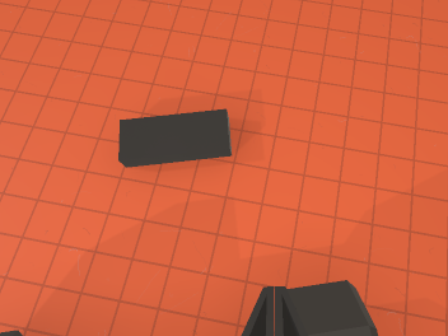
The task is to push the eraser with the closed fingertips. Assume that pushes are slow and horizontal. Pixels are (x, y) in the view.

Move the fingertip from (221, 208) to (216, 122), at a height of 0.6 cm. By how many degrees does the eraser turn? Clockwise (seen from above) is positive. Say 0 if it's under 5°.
-35
